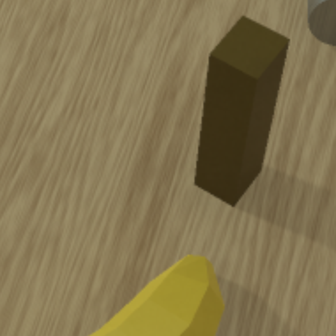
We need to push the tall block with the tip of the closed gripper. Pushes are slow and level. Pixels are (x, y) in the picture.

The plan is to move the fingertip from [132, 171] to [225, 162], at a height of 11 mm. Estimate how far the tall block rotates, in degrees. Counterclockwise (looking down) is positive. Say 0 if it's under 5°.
14
